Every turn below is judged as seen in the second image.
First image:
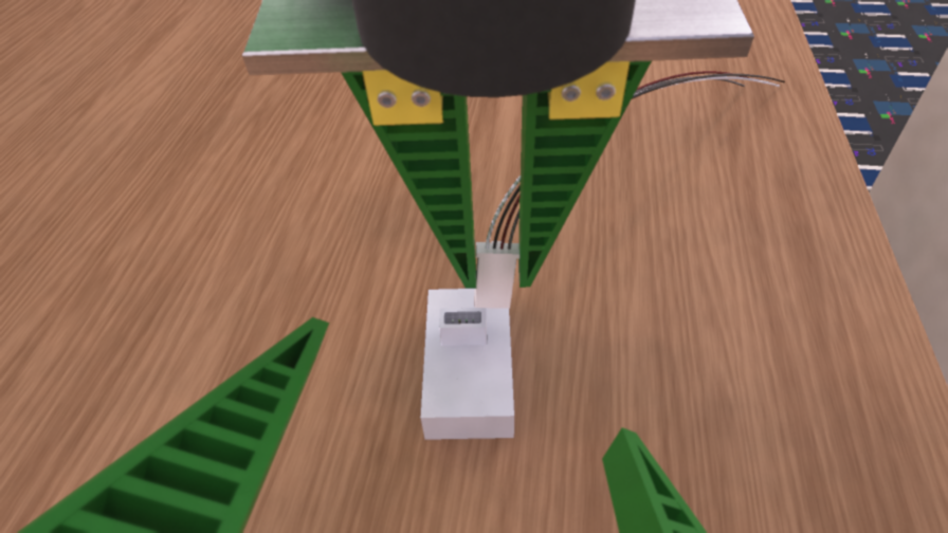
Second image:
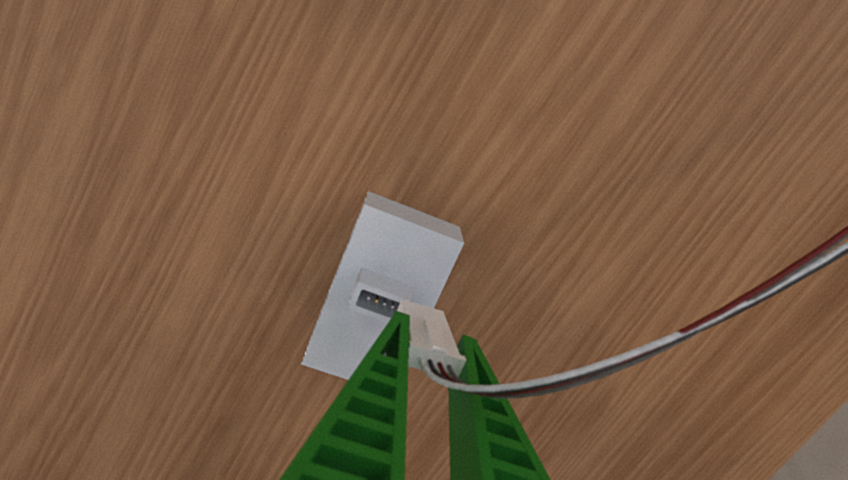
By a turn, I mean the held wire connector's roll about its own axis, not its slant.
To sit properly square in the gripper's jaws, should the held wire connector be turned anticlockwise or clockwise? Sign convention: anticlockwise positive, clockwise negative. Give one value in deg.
-1
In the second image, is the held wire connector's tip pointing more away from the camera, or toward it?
away
